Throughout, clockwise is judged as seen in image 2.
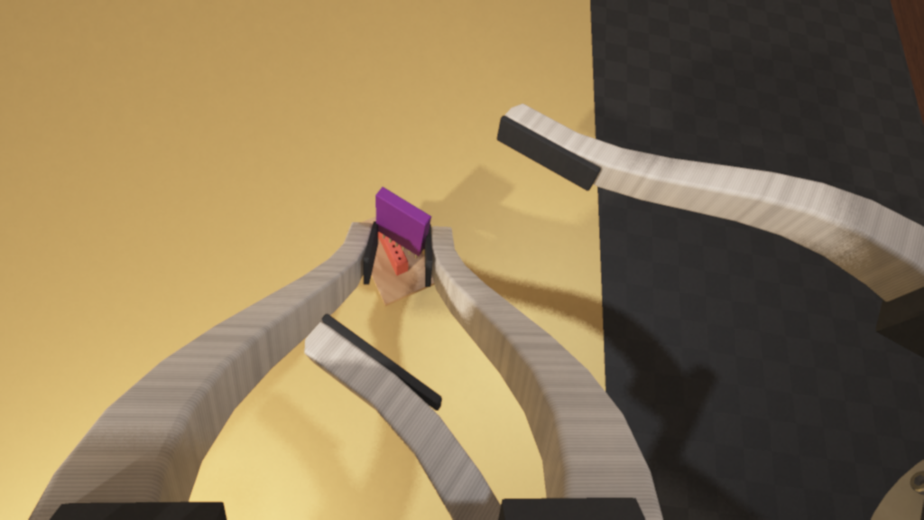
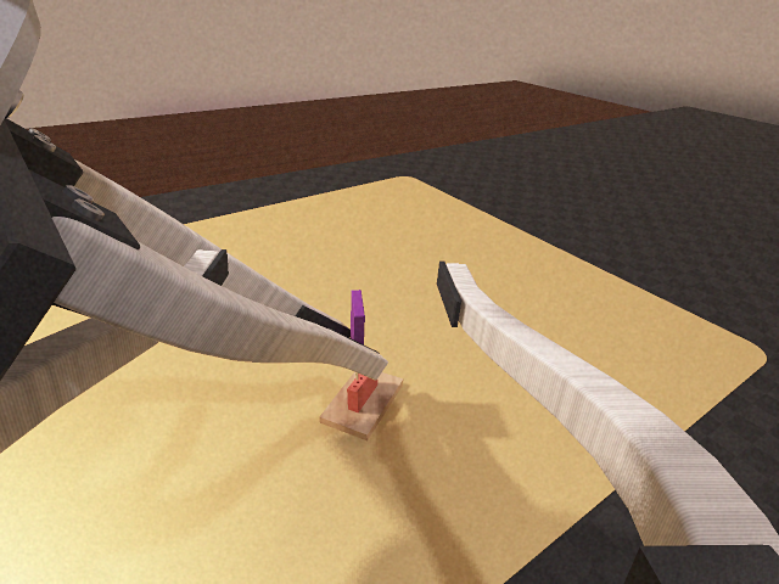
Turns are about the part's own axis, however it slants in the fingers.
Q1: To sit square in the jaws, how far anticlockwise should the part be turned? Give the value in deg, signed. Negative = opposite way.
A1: 30

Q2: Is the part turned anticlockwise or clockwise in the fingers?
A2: Clockwise

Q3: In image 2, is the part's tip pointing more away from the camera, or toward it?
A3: Away

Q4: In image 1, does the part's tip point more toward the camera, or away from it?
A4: Away
